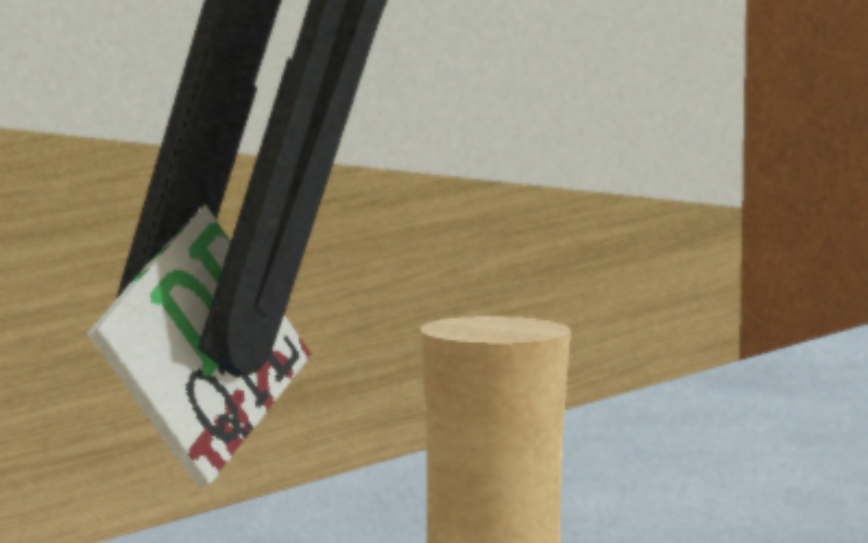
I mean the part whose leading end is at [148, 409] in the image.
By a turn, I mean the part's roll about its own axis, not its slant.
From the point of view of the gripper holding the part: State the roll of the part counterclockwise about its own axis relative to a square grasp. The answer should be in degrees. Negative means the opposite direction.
-32
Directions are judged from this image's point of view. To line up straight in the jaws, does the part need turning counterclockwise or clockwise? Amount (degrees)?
Clockwise, 32°
